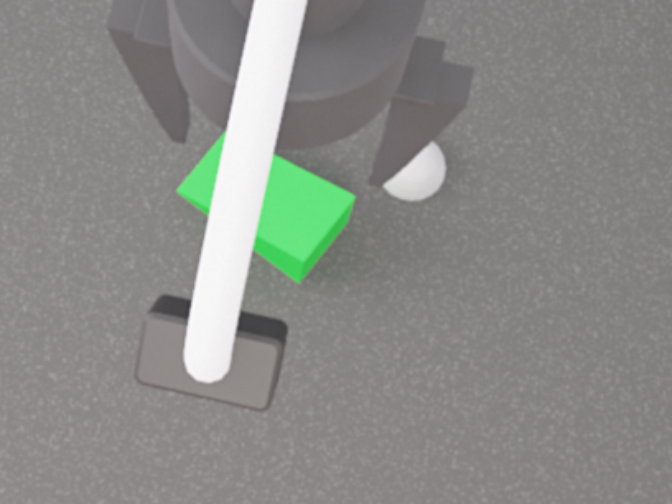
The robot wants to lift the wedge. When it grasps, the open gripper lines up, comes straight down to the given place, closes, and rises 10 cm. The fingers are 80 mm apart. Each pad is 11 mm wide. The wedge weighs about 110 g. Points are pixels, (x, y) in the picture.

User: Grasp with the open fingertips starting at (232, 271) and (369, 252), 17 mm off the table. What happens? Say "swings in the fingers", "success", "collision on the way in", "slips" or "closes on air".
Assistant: slips
